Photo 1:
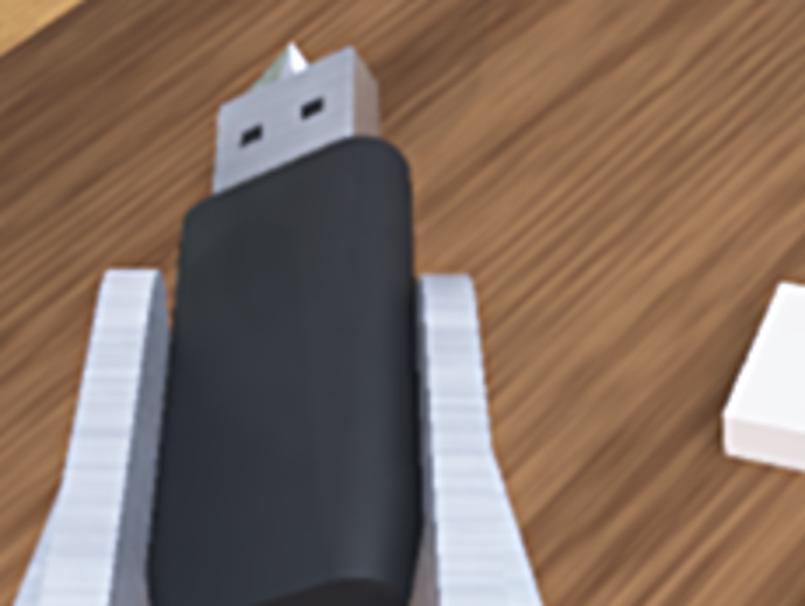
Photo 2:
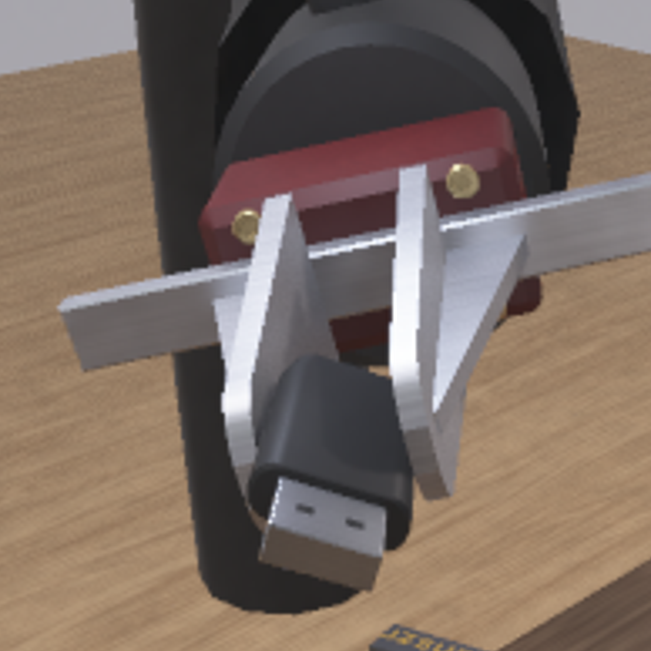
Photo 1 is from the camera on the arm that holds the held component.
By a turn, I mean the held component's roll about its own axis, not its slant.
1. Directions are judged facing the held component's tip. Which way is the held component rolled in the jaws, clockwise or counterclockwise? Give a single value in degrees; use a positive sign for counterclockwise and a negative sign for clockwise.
-30.8

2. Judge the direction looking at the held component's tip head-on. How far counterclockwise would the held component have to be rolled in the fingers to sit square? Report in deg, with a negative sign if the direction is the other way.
30.8

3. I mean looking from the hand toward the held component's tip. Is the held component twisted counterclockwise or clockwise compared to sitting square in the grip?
Counterclockwise

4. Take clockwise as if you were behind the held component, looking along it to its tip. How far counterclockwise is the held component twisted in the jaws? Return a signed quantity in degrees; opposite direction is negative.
30.8
